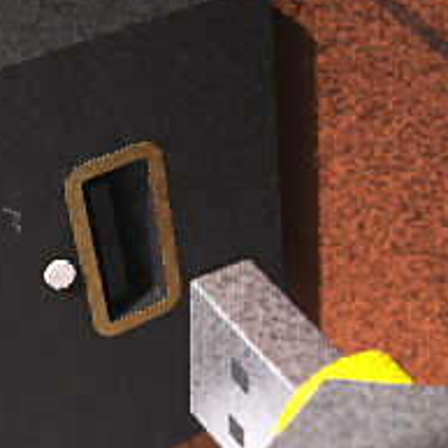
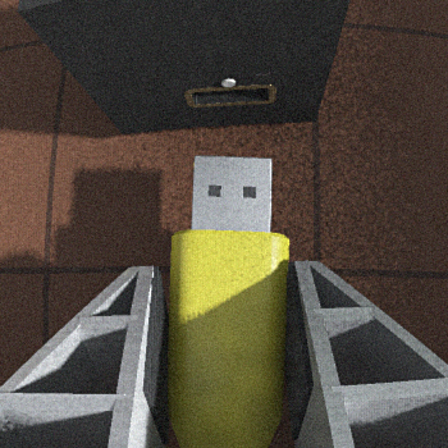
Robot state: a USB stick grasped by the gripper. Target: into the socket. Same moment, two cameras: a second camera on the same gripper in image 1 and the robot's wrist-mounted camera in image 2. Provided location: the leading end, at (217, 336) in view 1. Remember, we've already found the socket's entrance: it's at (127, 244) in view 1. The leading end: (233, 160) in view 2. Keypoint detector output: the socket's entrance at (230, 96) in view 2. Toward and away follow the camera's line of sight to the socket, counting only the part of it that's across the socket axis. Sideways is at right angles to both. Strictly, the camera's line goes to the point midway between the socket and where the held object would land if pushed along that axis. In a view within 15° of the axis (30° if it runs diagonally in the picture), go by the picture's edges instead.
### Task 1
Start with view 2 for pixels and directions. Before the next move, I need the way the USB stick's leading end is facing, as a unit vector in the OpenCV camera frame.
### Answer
[0.03, -1.00, -0.02]
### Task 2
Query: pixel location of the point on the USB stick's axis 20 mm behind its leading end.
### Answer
(228, 286)
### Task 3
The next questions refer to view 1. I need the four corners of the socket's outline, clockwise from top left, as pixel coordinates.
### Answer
(79, 181), (146, 155), (168, 298), (109, 324)
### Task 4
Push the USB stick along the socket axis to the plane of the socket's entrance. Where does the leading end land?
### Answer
(127, 244)
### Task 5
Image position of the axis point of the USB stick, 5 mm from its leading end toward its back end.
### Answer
(261, 384)
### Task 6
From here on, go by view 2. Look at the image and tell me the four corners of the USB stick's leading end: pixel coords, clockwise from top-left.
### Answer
(194, 154), (272, 157), (269, 165), (196, 163)
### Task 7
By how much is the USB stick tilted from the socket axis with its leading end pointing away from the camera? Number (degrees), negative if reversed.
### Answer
0
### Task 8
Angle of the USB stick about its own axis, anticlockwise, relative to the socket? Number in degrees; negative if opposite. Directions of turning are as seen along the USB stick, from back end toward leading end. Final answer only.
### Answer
-4
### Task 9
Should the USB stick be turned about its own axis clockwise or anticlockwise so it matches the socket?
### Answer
Anticlockwise
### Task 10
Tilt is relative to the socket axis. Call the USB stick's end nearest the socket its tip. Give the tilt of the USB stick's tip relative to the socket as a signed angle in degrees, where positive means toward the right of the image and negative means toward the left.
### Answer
+4°
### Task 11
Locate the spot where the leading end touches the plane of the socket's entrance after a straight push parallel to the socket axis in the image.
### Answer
(230, 96)
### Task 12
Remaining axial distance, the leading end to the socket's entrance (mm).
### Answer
11 mm
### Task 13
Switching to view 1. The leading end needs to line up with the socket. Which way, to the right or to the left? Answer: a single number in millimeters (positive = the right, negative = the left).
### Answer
0
